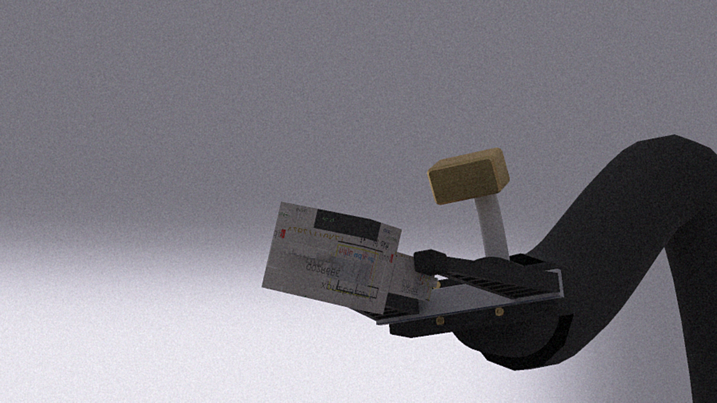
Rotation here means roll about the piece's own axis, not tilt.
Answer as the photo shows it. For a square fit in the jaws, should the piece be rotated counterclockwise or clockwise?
Counterclockwise

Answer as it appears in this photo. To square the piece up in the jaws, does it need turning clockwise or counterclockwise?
Counterclockwise

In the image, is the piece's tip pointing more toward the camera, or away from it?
Toward
